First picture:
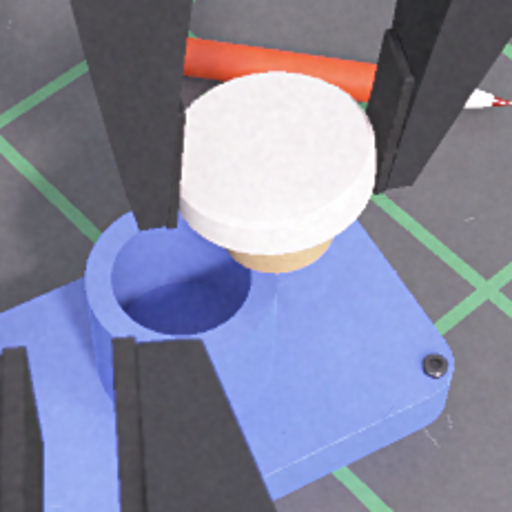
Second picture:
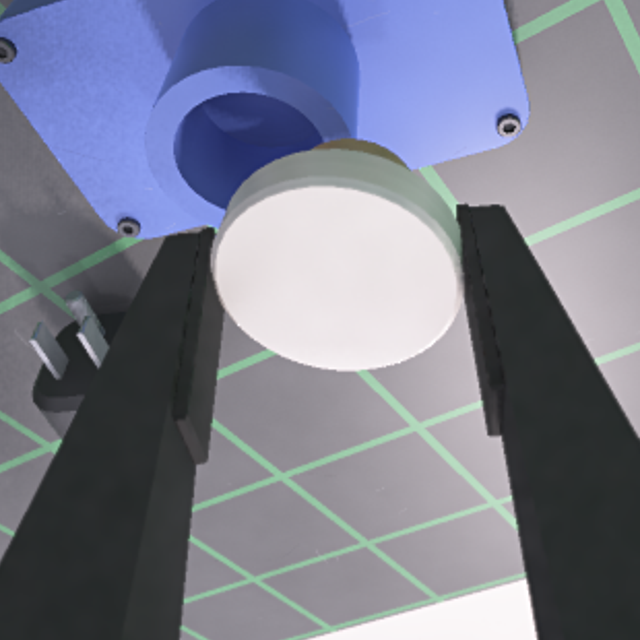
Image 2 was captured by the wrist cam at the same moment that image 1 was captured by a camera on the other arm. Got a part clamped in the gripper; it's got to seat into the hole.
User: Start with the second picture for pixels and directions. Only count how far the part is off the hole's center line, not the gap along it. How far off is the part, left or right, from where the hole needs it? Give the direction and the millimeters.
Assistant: 18.4 mm right

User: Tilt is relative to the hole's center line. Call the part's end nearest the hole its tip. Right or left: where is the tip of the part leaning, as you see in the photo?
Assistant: right

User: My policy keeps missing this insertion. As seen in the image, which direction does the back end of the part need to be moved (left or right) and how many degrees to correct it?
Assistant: Right, 5 degrees

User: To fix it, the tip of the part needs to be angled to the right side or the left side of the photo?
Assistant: It needs to be angled to the left side.

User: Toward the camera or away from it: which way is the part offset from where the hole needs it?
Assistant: Toward

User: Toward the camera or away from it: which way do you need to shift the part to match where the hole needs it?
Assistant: Away

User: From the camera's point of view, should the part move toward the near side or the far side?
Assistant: Toward the far side.

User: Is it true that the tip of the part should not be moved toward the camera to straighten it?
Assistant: No

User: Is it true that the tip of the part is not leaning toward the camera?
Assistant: Yes
